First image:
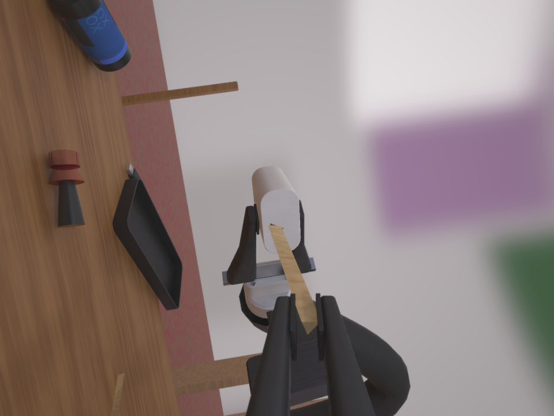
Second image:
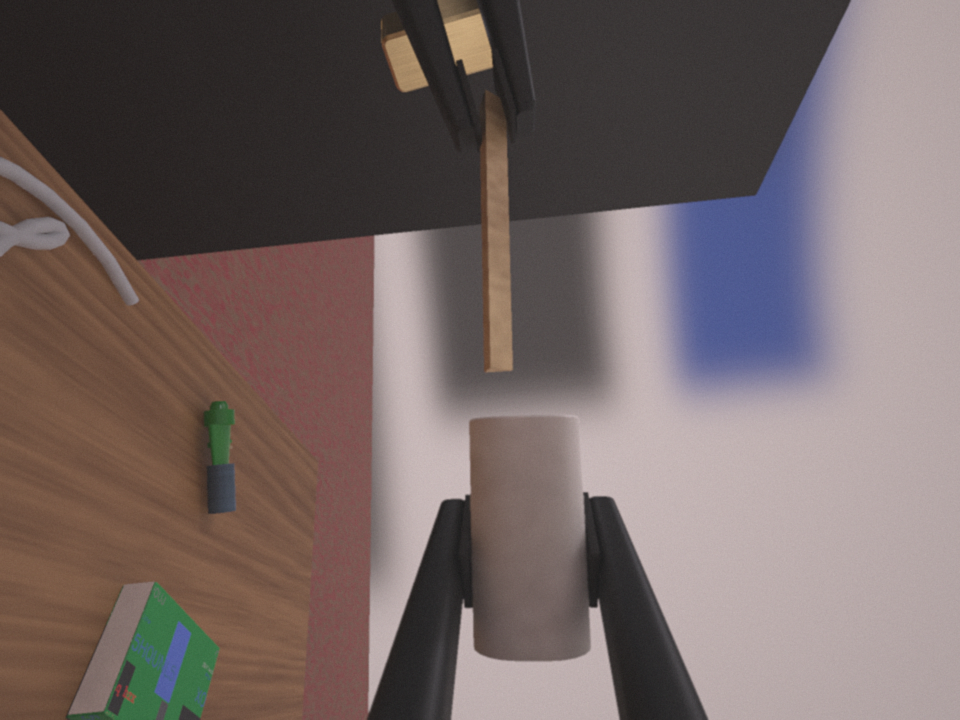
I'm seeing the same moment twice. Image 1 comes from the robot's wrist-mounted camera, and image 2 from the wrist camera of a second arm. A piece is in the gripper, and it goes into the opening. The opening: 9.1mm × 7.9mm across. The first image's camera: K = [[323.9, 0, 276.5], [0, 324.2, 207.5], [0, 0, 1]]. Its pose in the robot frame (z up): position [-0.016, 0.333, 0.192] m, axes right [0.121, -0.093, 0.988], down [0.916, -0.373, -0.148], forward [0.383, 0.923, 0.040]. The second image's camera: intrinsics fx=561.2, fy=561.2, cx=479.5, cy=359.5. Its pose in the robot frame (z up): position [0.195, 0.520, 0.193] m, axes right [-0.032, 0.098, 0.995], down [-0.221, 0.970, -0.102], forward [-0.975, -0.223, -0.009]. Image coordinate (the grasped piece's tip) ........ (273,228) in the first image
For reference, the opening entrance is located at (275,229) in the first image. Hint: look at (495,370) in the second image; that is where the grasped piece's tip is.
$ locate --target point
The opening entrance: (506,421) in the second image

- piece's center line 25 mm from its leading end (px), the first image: (282,252)
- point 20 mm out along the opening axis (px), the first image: (281,247)
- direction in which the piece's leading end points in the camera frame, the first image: [-0.18, -0.40, 0.90]
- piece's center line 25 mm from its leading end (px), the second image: (493,271)
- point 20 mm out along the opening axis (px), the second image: (503,333)
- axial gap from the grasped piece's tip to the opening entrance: 12.7 mm
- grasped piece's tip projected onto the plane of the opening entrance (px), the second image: (497,423)
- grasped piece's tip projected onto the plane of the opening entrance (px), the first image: (270,218)
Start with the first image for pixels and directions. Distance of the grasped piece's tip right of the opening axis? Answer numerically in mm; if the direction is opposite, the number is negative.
-0.4
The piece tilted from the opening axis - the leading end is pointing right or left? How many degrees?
0 degrees
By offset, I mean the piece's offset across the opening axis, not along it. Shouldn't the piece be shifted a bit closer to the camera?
No
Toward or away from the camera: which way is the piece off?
Toward the camera
